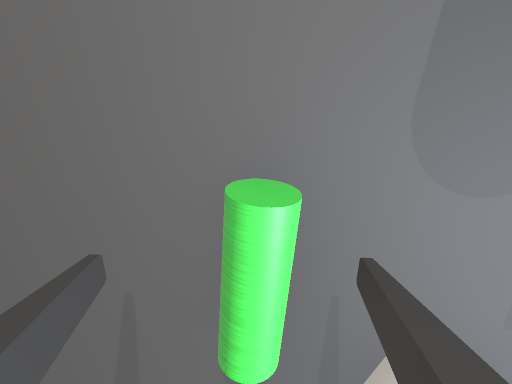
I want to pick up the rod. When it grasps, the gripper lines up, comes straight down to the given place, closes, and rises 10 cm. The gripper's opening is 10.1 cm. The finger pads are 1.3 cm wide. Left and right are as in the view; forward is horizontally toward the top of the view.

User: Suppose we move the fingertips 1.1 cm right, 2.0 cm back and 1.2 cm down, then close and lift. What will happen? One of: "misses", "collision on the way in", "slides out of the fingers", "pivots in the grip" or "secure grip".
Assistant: secure grip
